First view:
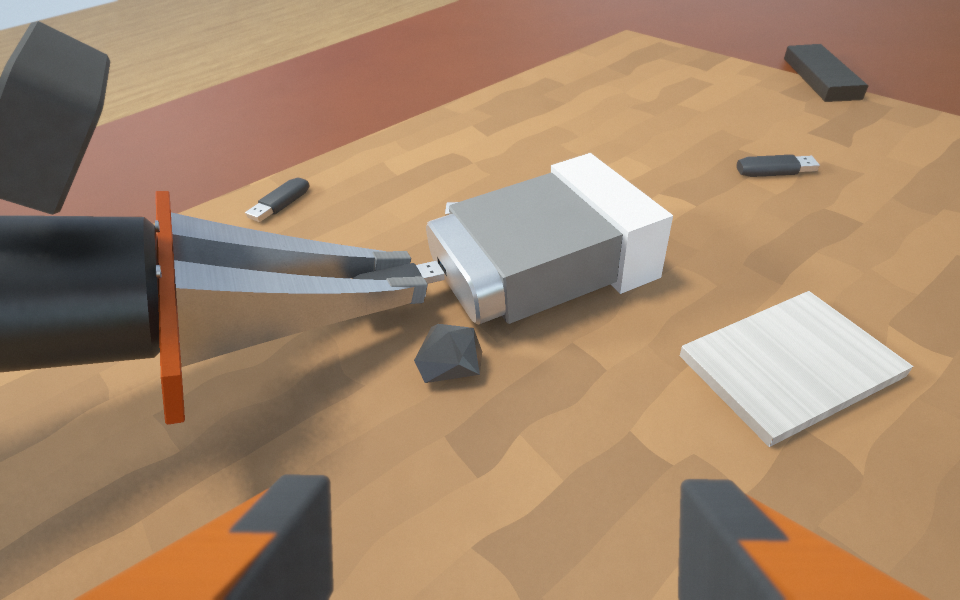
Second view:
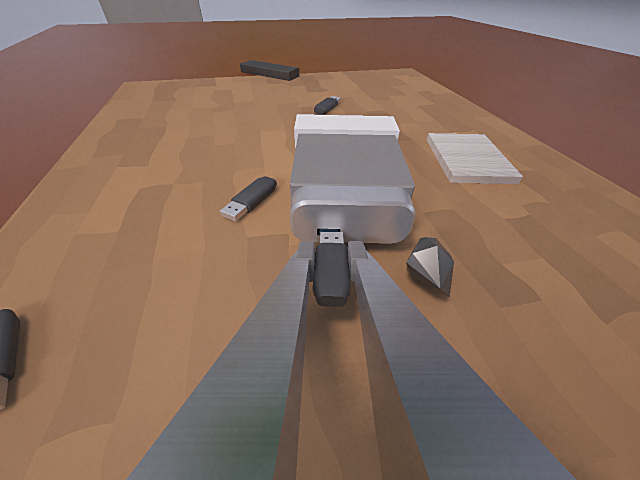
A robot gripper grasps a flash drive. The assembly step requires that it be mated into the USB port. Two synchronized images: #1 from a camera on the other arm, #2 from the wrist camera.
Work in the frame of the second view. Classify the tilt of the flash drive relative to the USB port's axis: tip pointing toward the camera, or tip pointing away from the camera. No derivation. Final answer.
away
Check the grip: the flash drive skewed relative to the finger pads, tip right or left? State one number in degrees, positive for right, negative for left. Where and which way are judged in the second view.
1.2
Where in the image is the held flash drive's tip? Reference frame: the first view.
[440, 270]
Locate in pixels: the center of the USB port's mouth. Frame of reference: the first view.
[441, 266]
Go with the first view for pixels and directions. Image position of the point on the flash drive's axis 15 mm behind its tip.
[412, 276]
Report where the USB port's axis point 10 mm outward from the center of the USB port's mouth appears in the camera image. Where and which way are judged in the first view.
[423, 272]
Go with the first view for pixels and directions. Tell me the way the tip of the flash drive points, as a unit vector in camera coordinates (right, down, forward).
[0.92, -0.23, 0.33]
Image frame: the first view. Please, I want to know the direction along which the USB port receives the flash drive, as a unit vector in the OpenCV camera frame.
[0.91, -0.34, 0.26]
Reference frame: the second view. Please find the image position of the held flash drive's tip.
[331, 235]
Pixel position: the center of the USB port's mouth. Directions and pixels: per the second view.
[328, 232]
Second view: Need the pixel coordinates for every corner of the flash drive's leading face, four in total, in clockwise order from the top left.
[320, 231], [342, 231], [342, 238], [320, 238]
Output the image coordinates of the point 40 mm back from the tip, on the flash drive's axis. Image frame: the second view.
[331, 289]
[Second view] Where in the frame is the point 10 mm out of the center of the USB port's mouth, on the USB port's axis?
[328, 245]
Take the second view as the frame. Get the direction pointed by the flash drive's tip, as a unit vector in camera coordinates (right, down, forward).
[0.02, -0.60, 0.80]
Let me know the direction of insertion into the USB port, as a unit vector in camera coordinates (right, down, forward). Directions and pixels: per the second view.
[0.01, -0.70, 0.72]
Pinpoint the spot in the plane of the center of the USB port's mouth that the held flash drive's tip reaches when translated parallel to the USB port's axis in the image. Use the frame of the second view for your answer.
[331, 233]
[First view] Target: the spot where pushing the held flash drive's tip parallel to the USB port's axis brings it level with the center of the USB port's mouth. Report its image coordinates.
[443, 269]
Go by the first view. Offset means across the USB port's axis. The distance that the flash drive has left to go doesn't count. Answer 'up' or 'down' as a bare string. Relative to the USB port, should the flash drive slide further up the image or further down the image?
up
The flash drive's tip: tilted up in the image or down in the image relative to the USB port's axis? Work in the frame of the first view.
down
